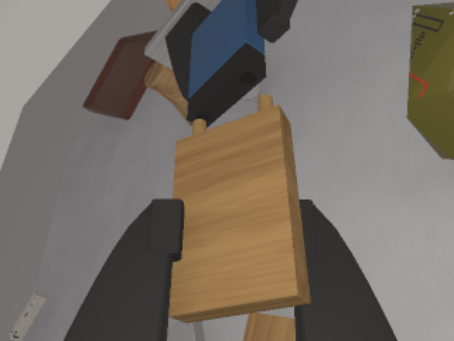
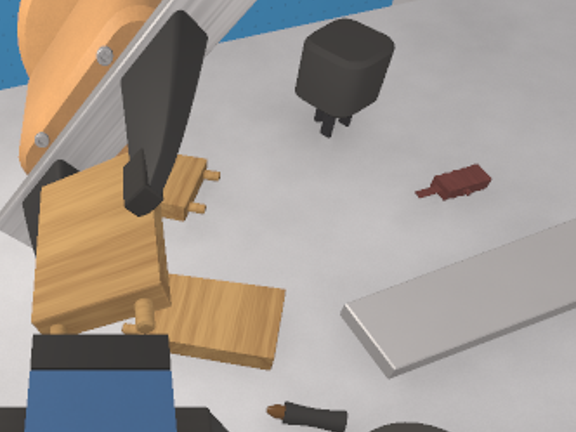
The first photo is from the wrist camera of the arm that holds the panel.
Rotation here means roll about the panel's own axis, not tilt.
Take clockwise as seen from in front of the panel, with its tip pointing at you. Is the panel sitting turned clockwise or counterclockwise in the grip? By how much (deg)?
28° clockwise
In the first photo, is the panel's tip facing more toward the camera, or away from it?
away
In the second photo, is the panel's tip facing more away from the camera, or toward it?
toward
